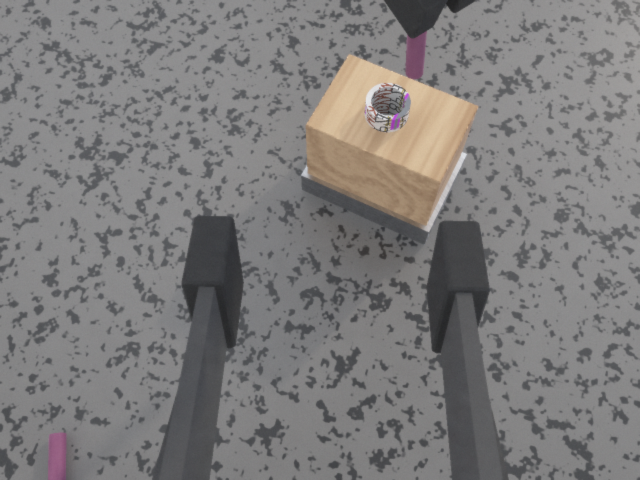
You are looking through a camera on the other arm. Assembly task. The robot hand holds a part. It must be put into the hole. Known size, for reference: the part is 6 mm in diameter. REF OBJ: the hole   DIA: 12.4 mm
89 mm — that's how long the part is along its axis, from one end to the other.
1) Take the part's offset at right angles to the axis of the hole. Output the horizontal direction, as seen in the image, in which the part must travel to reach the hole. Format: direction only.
left
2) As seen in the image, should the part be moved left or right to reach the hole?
Left
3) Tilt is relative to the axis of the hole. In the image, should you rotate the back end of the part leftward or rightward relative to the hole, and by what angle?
Rightward, 5°
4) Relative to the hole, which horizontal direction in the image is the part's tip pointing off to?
Right
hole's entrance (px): [388, 101]
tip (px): [414, 71]
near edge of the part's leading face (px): [413, 79]
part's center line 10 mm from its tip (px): [415, 52]
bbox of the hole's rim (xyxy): [371, 87, 405, 115]
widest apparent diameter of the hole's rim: 35 px
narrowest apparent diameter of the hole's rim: 28 px
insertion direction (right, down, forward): [0.00, 0.41, 0.91]
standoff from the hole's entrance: 17.3 mm
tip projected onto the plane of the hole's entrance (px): [408, 102]
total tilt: 5°
